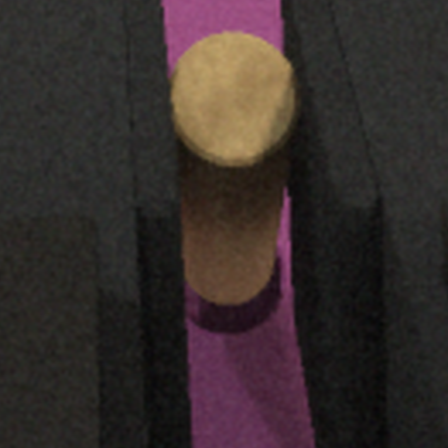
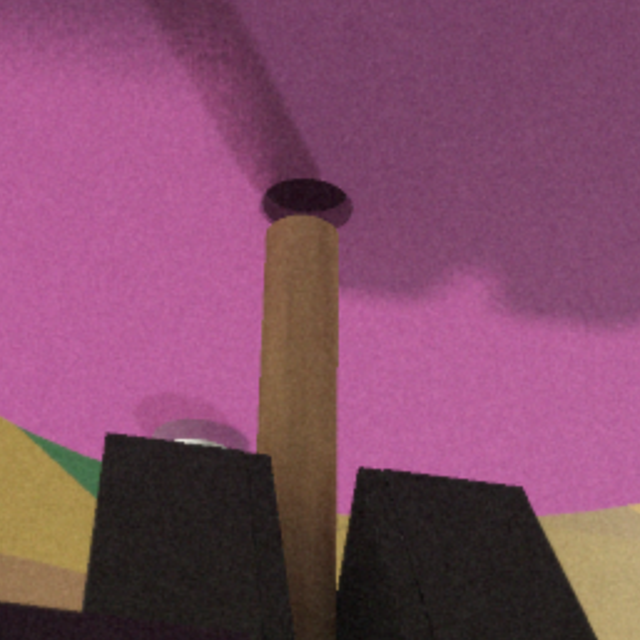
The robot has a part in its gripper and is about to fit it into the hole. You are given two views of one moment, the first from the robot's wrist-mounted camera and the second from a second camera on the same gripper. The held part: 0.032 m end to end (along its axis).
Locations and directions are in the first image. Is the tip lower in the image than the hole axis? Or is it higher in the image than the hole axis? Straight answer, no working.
Higher
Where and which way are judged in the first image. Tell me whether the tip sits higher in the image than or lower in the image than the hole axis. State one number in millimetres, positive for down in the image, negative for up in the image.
-0.6
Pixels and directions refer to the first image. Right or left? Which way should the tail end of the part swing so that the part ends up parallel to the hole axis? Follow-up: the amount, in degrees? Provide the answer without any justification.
Right, 1°
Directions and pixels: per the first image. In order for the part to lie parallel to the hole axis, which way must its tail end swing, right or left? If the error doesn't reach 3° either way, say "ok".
ok
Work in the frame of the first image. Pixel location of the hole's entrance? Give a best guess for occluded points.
[225, 274]
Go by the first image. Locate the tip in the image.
[226, 255]
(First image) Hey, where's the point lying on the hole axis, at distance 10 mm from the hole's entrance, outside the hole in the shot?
[231, 238]
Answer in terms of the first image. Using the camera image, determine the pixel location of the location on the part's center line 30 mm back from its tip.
[232, 113]
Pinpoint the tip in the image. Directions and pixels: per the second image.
[302, 234]
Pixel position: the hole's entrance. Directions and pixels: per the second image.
[305, 207]
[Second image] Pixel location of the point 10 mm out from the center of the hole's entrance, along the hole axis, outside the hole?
[298, 352]
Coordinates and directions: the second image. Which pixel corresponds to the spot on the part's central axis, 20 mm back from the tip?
[294, 556]
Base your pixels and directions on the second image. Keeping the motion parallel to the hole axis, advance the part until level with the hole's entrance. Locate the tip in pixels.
[303, 212]
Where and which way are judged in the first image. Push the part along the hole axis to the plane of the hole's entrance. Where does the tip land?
[225, 260]
